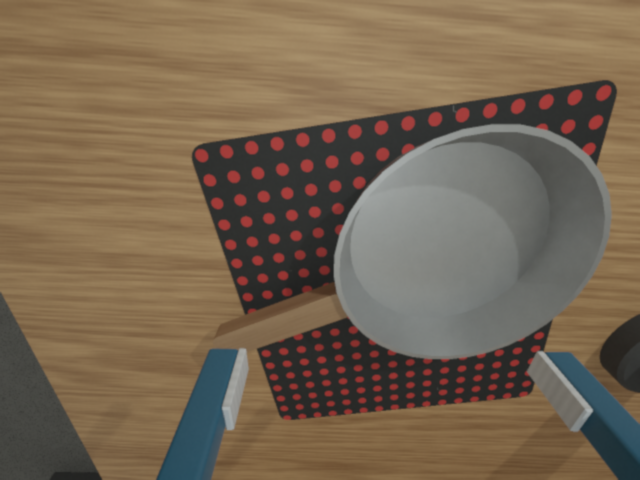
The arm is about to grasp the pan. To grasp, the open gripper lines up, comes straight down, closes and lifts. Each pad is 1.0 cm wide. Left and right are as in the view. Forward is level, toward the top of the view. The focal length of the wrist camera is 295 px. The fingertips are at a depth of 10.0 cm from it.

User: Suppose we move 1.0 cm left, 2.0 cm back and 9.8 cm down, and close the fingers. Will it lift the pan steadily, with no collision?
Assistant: No

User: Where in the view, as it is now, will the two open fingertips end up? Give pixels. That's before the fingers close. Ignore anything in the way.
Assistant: (266, 258) and (412, 261)

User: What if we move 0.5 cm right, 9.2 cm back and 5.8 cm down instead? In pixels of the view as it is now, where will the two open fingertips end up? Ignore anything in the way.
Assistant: (289, 384) and (436, 385)

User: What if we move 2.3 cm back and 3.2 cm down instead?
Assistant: (267, 336) and (471, 338)

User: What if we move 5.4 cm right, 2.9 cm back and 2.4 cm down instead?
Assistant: (385, 359) and (593, 361)

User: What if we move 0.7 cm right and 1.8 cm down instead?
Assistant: (275, 321) and (520, 324)

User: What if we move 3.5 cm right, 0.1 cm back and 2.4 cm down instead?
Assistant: (345, 312) and (576, 315)
